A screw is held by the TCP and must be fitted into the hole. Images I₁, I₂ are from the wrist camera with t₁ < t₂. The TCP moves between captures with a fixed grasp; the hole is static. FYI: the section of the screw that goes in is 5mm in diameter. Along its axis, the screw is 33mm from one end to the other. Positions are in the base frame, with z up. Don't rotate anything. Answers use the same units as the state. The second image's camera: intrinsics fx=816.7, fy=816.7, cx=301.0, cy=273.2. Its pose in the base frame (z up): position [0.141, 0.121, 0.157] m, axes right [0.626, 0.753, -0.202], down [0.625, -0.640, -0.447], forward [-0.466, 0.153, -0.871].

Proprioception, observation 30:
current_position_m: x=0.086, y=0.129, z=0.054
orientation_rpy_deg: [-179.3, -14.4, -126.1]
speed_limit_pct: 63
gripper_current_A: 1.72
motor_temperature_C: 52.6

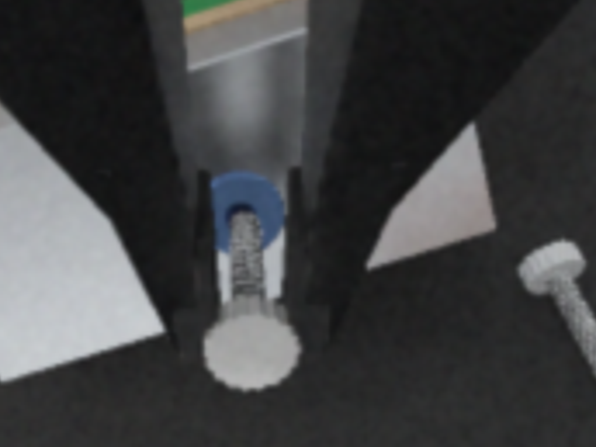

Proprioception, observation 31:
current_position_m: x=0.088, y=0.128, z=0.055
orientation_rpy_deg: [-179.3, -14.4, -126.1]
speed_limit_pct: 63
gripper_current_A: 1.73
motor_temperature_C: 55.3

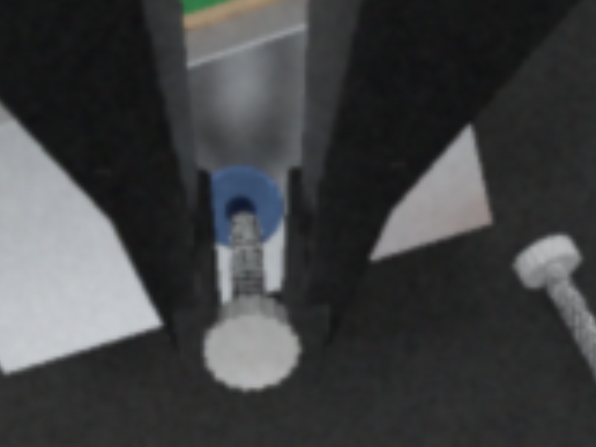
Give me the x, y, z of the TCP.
x=0.088, y=0.128, z=0.055
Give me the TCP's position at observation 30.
x=0.086, y=0.129, z=0.054
